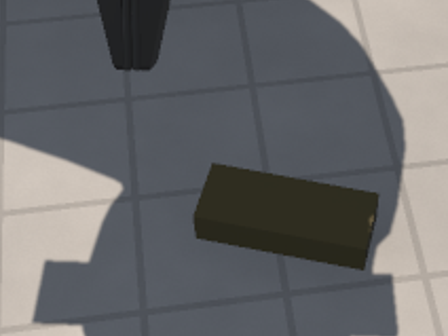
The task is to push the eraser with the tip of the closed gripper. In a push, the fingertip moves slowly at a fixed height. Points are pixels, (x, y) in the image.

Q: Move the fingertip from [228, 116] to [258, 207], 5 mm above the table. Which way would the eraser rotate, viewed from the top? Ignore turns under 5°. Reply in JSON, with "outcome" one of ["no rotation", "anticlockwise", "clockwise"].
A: {"outcome": "anticlockwise"}
